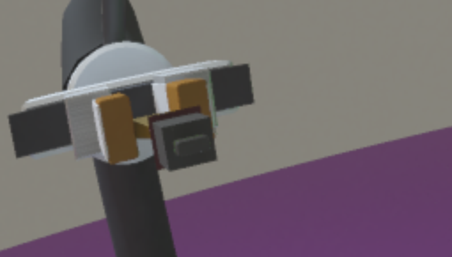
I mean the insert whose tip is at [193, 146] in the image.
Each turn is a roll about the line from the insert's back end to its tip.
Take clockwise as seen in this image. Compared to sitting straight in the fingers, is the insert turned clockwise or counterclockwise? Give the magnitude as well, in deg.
0 degrees
